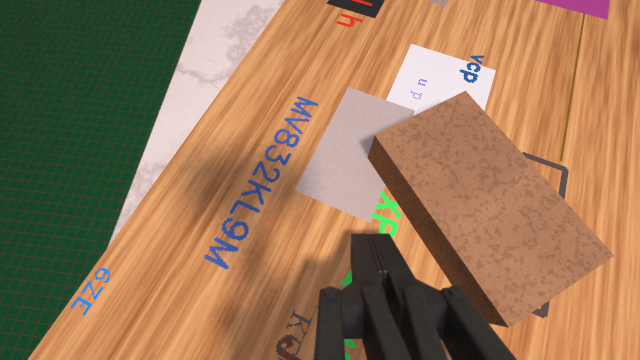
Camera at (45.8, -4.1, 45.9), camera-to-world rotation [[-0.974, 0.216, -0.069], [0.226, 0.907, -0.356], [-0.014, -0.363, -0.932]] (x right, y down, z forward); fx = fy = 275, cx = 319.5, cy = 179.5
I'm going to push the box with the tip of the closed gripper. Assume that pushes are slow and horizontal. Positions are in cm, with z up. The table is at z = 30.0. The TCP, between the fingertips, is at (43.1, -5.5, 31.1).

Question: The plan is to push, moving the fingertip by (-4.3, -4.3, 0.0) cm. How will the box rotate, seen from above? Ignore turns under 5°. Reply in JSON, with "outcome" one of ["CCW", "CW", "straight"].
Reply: {"outcome": "CW"}
